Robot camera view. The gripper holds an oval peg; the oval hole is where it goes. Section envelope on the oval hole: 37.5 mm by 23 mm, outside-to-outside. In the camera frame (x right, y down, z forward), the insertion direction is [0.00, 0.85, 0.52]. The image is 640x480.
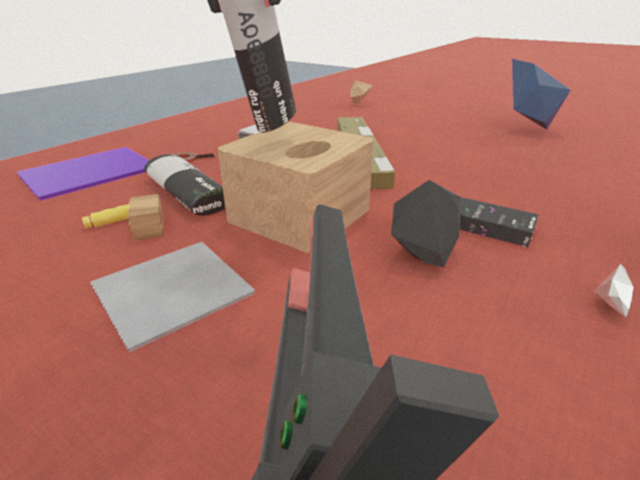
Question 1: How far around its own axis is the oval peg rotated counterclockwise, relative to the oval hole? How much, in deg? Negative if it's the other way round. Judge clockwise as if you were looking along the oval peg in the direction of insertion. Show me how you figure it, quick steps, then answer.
Across its leading end, its midline runs from x=261, y=132 to x=292, y=109
Matched to the oval hole, that would run from x=262, y=132 to x=291, y=109
So it's rolled about 2° clockwise
=> -2
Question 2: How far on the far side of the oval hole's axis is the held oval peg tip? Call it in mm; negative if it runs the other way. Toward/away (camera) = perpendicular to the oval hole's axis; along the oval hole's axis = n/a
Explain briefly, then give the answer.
Leading end at x=277, y=120, oval hole at x=308, y=149
Gap along the axis ≈ 14.6 mm
Pushed straight in, it lands at x=278, y=143
Its miss has a component of 6.7 px farther from the camera
Scale that way ≈ 0.51 px/mm
Offset = 6.7 / 0.51 = 13.1 mm
=> 13.1
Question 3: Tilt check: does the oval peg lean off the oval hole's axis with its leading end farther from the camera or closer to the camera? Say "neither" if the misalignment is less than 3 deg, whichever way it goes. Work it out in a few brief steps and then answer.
If it were straight, the oval peg would be seen about 75° from end-on
It's seen about 64° from end-on
Its tail end leans 75 - 64 = 11° closer to the camera, so its leading end points farther from the camera
=> farther
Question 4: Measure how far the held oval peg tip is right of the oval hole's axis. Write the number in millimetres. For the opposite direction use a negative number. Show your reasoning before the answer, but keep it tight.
Leading end at x=277, y=120, oval hole at x=308, y=149
Gap along the axis ≈ 14.6 mm
Pushed straight in, it lands at x=278, y=143
Its miss has a component of 29.7 px left
Scale that way ≈ 1.57 px/mm
Offset = 29.7 / 1.57 = 18.9 mm
=> -18.9
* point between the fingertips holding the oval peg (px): x=247, y=7
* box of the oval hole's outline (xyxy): [285, 140, 331, 158]
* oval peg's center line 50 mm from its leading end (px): x=256, y=37
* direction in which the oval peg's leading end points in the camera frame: [0.16, 0.71, 0.69]
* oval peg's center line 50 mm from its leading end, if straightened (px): x=272, y=31
